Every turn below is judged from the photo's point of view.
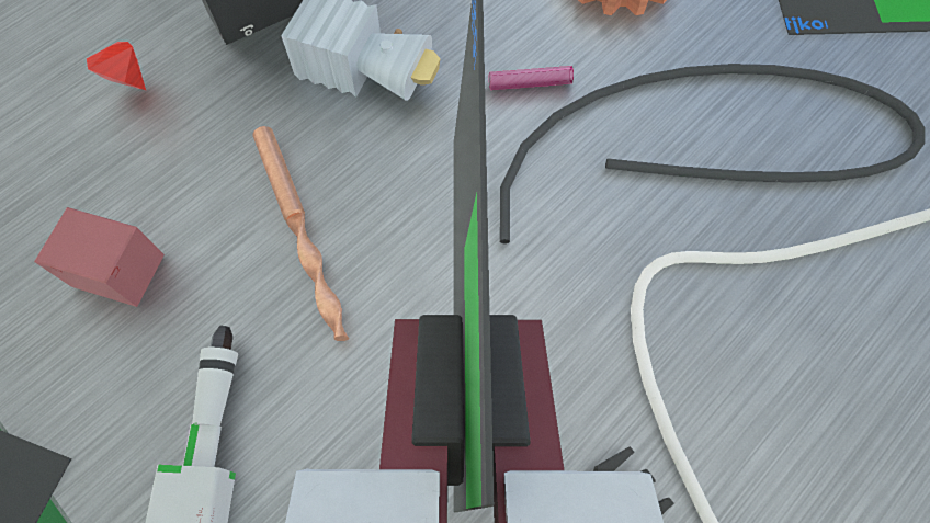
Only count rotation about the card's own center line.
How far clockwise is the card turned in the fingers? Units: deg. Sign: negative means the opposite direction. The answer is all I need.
4
